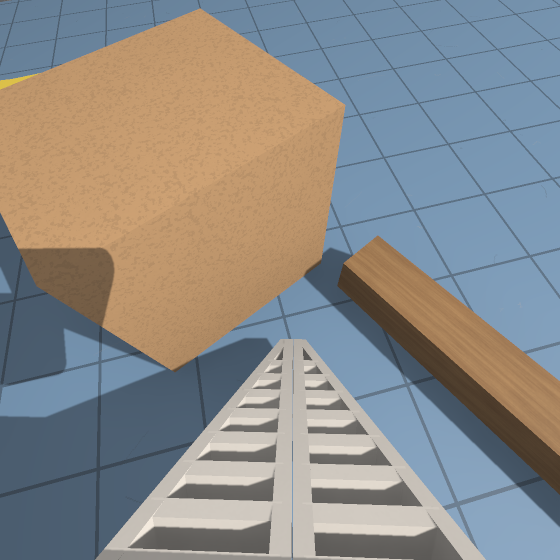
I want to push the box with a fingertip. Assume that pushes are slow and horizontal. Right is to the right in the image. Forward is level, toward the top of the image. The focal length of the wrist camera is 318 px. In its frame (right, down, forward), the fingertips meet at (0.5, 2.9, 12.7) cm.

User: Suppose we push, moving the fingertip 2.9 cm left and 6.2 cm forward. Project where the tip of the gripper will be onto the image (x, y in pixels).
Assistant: (231, 227)

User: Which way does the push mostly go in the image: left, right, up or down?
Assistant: up

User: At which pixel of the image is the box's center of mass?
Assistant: (186, 207)

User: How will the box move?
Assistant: It slides, and turns counterclockwise by about 25° (seen from above).

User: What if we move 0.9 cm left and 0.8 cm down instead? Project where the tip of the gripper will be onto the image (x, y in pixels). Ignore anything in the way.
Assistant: (272, 357)

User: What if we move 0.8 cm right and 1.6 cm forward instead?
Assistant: (310, 315)

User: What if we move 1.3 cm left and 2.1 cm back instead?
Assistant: (258, 408)
